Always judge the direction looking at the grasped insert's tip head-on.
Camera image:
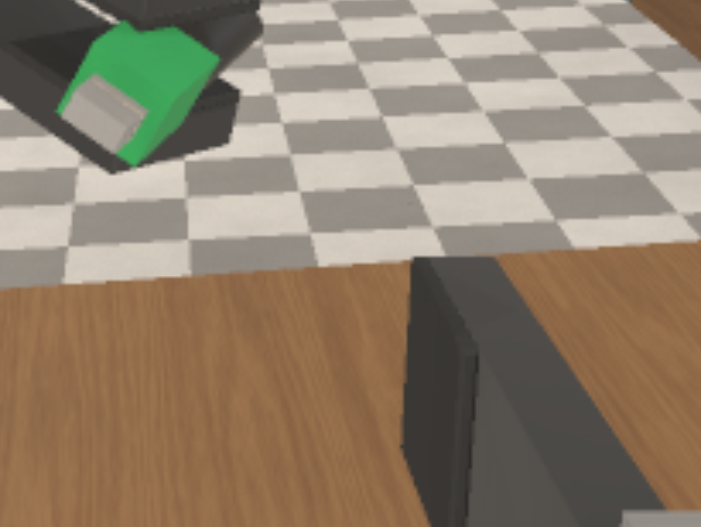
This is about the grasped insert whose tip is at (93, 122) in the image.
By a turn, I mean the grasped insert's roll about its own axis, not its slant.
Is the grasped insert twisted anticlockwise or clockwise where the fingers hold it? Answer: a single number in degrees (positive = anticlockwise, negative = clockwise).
-18
